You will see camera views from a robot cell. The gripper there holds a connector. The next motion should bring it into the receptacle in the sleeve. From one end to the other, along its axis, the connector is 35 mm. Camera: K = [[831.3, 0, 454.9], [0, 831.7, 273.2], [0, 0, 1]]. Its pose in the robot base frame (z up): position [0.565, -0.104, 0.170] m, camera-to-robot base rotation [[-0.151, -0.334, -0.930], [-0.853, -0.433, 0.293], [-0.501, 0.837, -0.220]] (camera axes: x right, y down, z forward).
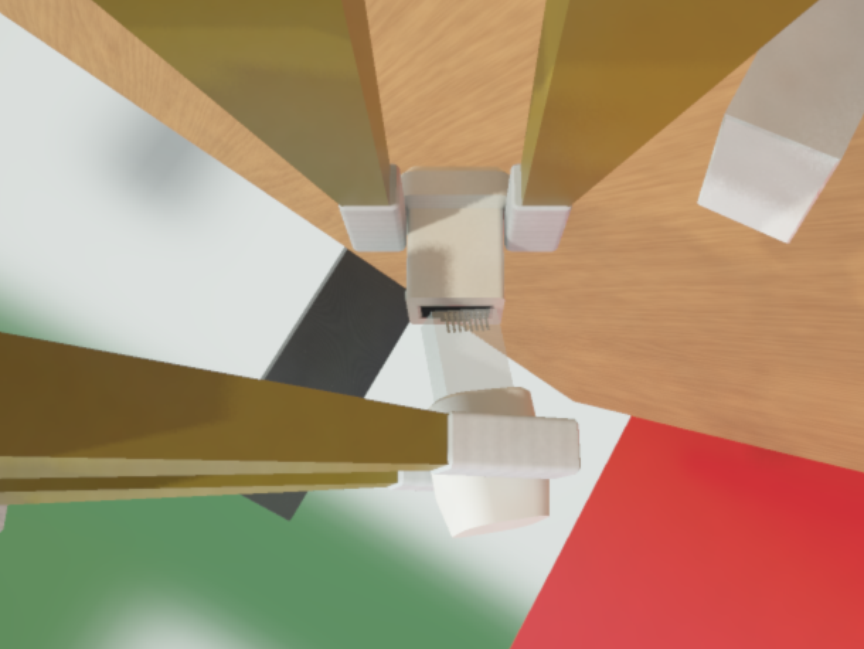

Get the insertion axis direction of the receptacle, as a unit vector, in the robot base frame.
[0.00, 0.51, -0.86]
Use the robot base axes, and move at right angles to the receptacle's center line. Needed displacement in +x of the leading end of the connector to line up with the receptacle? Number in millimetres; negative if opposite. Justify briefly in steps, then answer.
Move right ≈ -0.5 mm, along [-0.15, -0.85, -0.50]
Move away from the camera ≈ 1.7 mm, along [-0.99, 0.13, 0.08]
x: -0.5 × -0.15 + 1.7 × -0.99 = -1.6 mm
Answer: -1.6
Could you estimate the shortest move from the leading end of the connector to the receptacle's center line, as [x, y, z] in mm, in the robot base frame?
[-1.6, 0.6, 0.4]
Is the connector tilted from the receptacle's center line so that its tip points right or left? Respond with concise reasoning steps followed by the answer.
Tip at x=458, y=316
30 mm back along its center line: x=494, y=494
If it were straight, that would be at x=458, y=499
The difference has a component of 35.5 px right
At about 6.4 px/mm, that's 35.5 / 6.4 = 5.5 mm
Its back end leans asin(5.5 / 30) = 11° that way, so its tip points left
Answer: left
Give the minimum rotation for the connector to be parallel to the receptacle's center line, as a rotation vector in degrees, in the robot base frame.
[-11, -2, -1]
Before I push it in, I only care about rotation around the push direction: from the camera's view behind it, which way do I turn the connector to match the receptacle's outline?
Counterclockwise
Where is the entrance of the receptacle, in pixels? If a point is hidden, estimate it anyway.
x=455, y=312
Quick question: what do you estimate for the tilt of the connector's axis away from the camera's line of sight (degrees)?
70
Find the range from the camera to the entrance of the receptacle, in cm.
14.3 cm
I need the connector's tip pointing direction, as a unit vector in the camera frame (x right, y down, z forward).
[-0.19, -0.90, 0.39]
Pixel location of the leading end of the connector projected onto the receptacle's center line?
x=455, y=319
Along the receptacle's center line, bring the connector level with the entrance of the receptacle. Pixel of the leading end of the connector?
x=458, y=309
